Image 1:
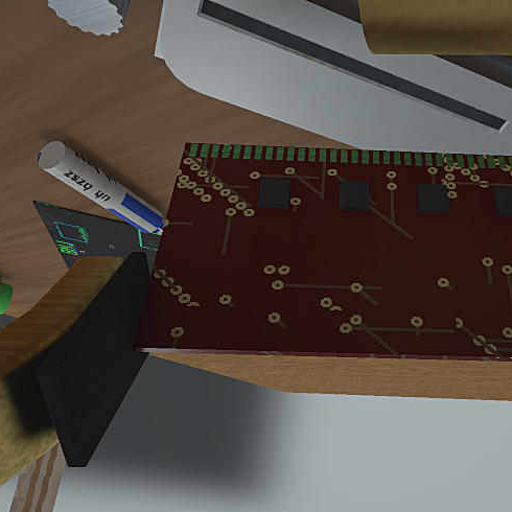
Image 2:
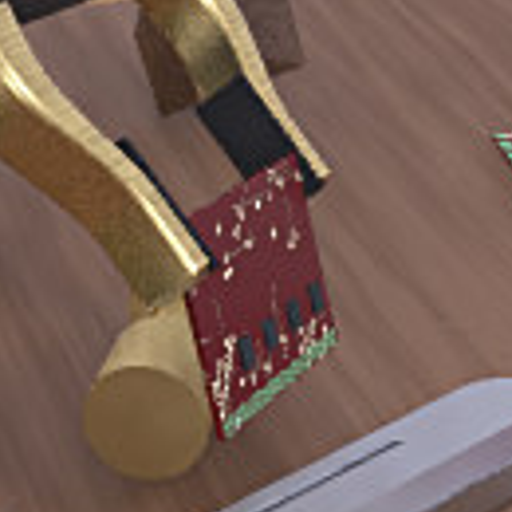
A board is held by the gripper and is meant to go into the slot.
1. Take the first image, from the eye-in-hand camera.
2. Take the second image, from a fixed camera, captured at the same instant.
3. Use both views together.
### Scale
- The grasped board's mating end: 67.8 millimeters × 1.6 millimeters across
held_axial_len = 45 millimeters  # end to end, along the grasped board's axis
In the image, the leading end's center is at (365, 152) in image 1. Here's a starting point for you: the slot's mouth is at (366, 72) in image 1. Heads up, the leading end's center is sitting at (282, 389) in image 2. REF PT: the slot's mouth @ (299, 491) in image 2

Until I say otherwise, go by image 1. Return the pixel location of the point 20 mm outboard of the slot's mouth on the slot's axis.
(365, 139)

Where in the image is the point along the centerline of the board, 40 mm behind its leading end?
(365, 326)

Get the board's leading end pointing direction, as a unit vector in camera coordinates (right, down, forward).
[0.00, -0.82, 0.57]

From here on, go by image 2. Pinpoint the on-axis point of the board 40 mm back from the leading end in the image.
(240, 211)

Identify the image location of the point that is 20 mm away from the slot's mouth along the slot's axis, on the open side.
(284, 404)

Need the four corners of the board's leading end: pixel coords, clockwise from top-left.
(221, 440), (330, 345), (336, 344), (228, 439)

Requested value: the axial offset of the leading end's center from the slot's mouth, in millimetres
23.4 mm

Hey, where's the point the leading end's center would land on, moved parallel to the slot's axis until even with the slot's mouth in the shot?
(300, 491)

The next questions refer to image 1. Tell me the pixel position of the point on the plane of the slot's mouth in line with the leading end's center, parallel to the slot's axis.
(367, 73)

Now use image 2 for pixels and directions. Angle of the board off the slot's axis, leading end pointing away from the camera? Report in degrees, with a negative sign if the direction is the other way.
-2

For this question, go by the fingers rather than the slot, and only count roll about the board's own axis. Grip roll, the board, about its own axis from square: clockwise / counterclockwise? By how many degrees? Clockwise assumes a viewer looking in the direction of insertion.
clockwise, 3°

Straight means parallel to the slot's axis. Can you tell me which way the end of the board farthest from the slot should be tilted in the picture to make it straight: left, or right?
Right

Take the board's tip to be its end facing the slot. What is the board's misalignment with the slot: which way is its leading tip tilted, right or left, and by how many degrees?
Right, 3 degrees

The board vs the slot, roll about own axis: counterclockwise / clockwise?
counterclockwise
